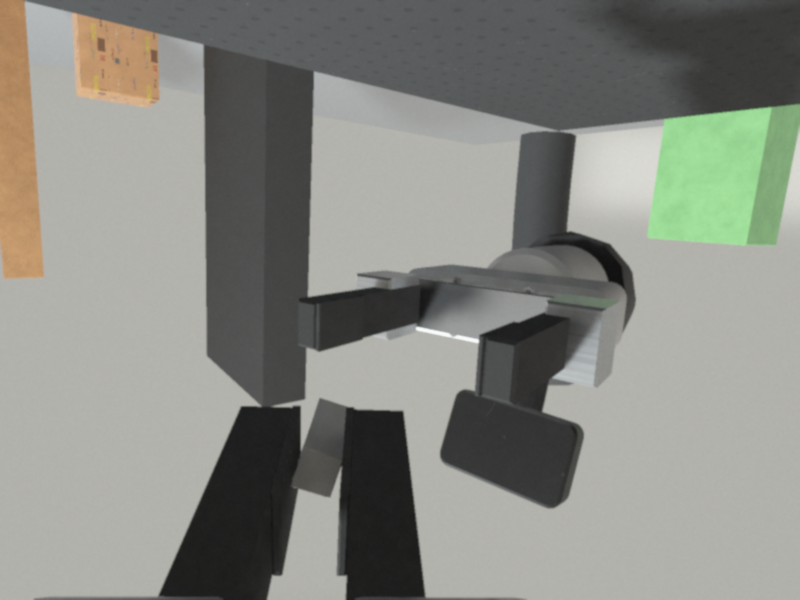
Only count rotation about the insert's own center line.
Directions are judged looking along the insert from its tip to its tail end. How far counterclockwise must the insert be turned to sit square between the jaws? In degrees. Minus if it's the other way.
-16.3
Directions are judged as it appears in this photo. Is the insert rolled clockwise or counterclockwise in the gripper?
Clockwise
